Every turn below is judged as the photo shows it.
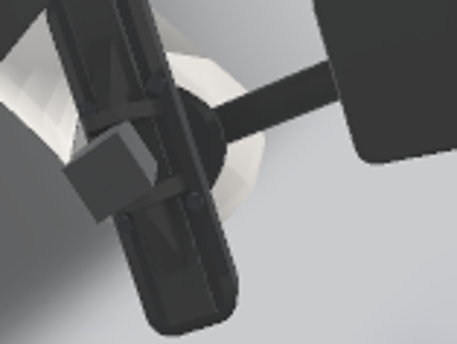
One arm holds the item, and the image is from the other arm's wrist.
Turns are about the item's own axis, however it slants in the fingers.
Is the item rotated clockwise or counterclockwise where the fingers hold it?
Counterclockwise
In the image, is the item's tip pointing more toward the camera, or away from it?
Toward
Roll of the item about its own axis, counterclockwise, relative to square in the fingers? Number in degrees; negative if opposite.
15
